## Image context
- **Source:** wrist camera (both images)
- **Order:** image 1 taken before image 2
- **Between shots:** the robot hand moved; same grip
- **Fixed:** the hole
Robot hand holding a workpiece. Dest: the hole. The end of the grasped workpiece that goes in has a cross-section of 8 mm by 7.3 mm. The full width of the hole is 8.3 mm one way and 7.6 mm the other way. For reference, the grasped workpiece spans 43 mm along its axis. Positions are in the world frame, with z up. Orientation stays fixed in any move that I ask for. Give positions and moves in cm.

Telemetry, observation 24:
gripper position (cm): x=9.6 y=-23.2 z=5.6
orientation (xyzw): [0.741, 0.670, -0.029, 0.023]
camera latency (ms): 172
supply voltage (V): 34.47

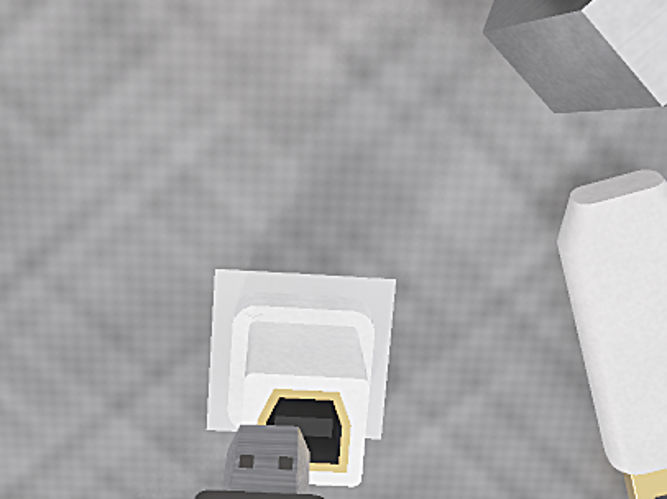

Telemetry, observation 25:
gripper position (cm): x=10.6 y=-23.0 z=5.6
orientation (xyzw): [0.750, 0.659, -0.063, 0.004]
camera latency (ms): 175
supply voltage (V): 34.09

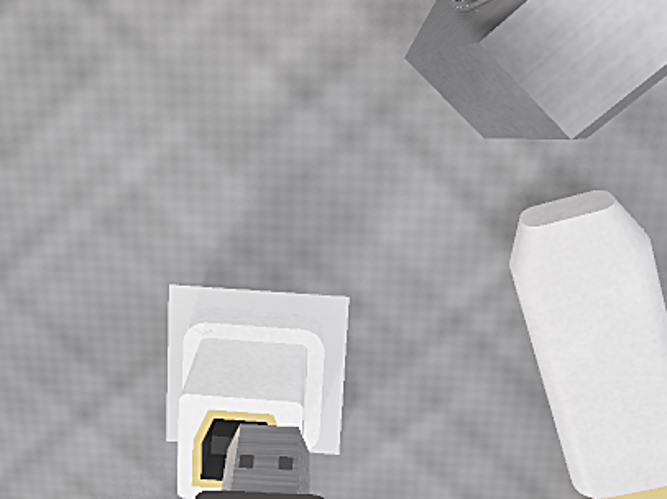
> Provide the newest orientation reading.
[0.750, 0.659, -0.063, 0.004]

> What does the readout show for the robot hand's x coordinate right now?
10.6 cm

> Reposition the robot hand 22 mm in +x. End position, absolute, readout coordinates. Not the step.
x=12.8 y=-23.0 z=5.6
